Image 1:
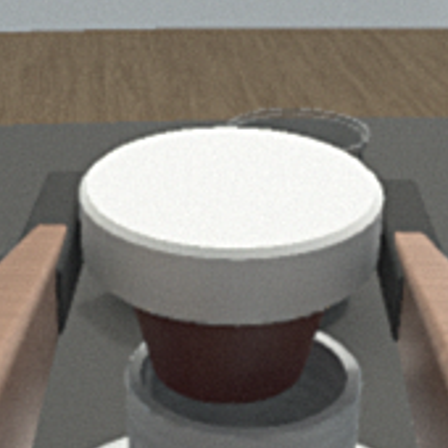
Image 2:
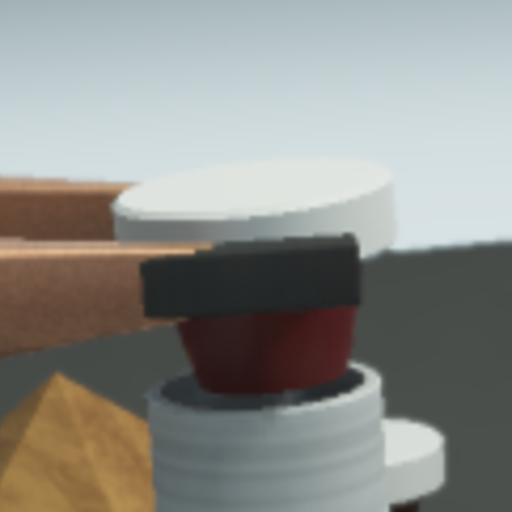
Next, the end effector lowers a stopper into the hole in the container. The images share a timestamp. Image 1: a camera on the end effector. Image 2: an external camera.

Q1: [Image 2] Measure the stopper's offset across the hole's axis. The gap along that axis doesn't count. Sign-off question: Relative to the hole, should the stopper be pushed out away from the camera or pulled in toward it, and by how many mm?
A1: In toward the camera, 2.4 mm

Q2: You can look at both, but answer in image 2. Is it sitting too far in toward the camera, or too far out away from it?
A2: Too far out away from it
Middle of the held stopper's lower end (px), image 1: (228,361)
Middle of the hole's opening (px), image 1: (243,371)
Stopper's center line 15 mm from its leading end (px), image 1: (229,271)
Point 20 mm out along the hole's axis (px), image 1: (247,246)
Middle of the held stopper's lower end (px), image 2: (273,375)
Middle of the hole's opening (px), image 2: (263,384)
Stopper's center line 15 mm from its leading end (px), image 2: (262,276)
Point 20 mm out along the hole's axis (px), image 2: (254,251)
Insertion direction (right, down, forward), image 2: [0.05, 0.97, 0.23]
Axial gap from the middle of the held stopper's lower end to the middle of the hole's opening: 0.0007 m
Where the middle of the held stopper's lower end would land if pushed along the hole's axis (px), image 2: (274,380)
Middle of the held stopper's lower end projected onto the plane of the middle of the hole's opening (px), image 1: (228,364)

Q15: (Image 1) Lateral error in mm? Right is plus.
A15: -2.3 mm

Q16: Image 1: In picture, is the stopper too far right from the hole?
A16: No
